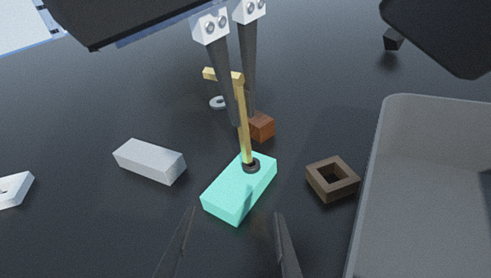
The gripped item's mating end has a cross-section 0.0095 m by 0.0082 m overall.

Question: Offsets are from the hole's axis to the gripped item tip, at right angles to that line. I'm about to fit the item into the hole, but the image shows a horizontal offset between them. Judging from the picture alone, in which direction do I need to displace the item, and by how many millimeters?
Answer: Right, 2.2 mm.
